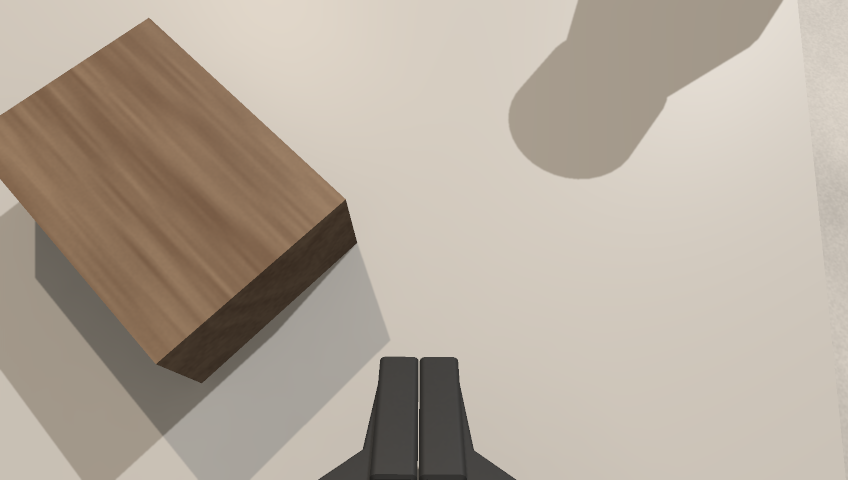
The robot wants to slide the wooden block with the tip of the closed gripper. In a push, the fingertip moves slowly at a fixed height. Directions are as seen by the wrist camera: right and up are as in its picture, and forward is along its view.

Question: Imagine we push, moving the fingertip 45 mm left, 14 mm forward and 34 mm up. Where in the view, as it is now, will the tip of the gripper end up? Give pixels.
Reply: (206, 220)

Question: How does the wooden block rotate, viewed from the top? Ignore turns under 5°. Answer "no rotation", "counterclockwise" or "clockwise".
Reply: no rotation

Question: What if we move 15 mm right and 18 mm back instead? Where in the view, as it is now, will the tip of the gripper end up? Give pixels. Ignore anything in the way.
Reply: (514, 430)

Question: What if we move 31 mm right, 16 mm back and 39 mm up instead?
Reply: (613, 180)

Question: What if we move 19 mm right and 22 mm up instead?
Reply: (519, 284)

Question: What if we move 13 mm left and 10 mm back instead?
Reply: (343, 415)
